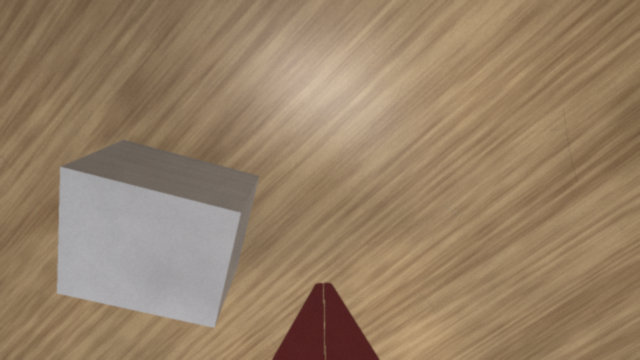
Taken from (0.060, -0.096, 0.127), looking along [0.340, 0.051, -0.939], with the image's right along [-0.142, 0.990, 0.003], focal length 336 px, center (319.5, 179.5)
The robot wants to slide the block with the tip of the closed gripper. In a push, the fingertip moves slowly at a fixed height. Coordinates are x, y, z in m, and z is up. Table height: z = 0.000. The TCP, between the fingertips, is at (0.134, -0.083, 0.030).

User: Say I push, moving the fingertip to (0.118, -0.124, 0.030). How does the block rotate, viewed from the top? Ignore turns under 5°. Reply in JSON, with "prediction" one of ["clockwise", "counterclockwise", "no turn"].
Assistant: {"prediction": "counterclockwise"}

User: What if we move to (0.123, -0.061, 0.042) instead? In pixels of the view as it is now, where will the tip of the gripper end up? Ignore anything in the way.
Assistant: (401, 291)
